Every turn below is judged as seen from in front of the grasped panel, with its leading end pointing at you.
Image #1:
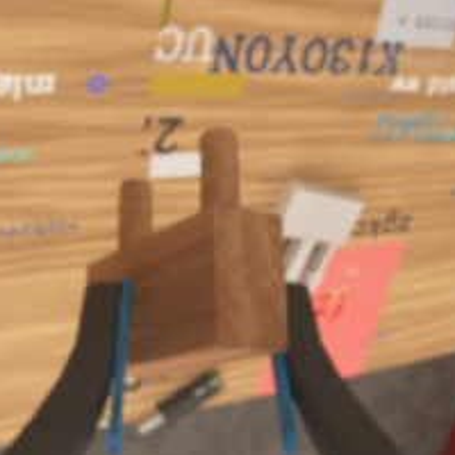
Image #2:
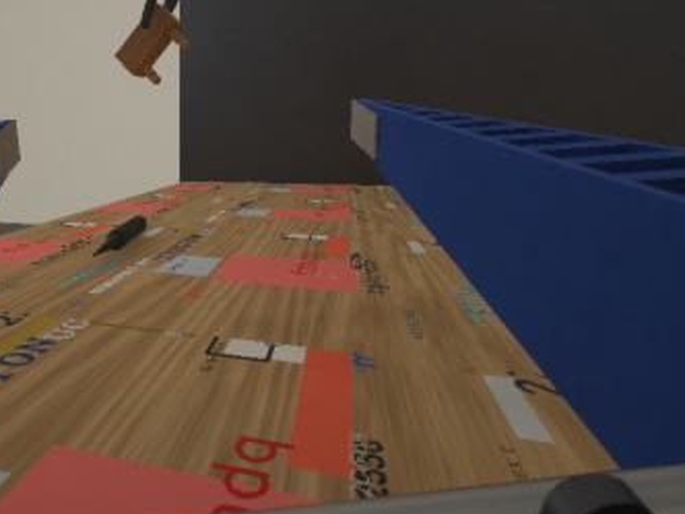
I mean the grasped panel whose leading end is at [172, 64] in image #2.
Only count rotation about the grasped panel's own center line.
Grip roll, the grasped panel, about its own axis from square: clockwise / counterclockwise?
counterclockwise
